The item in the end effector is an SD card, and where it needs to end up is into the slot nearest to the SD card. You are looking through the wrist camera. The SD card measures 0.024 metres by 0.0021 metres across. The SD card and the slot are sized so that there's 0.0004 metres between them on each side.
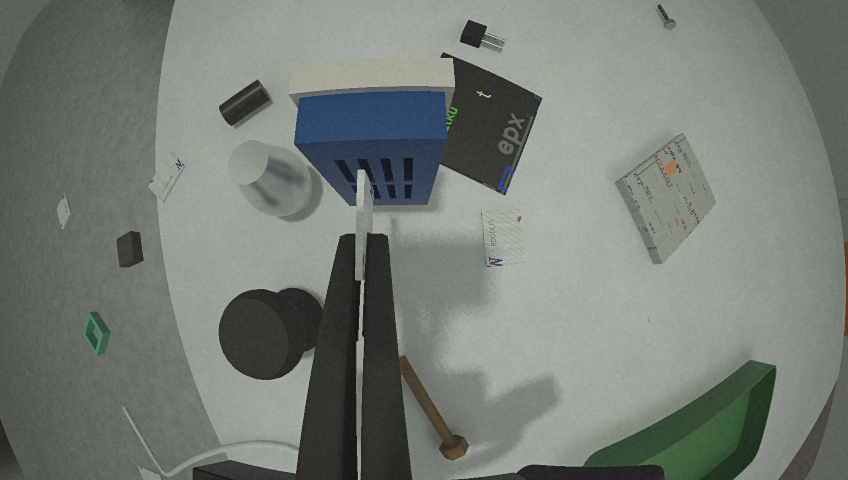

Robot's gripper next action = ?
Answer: It's lined up and straight, so guide it straight in.

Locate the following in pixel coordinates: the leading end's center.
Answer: (366, 180)

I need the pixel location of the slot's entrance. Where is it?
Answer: (366, 172)

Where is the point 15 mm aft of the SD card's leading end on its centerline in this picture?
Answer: (365, 225)

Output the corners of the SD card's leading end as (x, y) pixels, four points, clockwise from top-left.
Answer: (357, 169), (364, 169), (373, 188), (367, 188)

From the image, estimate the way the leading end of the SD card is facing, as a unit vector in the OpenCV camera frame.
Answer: [0.00, -1.00, 0.07]

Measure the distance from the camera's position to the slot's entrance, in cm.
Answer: 10.4 cm

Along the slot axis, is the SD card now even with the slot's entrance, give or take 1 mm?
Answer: no

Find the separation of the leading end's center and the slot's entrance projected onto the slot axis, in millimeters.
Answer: 2.8

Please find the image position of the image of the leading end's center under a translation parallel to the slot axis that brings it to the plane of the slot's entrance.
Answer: (366, 172)
